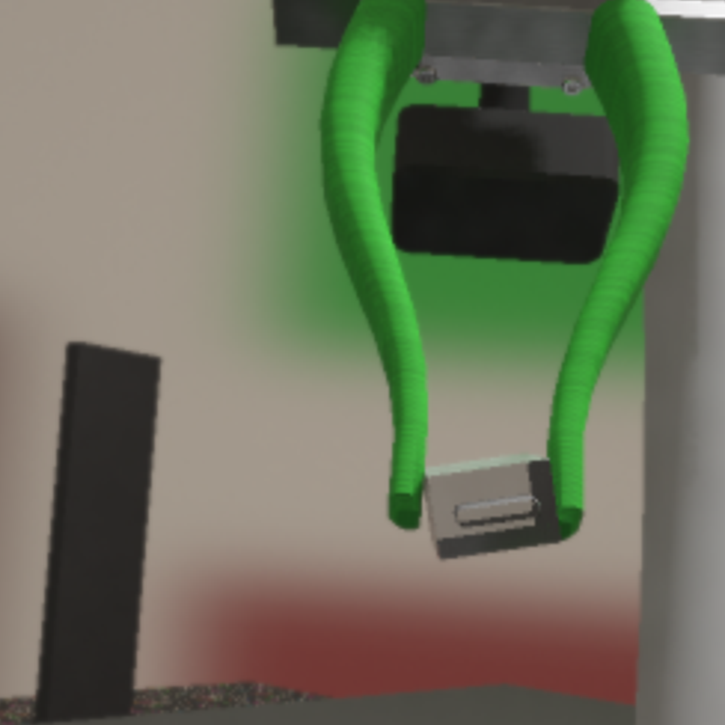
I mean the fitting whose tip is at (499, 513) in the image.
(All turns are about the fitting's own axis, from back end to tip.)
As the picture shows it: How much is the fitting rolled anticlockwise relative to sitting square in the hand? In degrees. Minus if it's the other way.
13
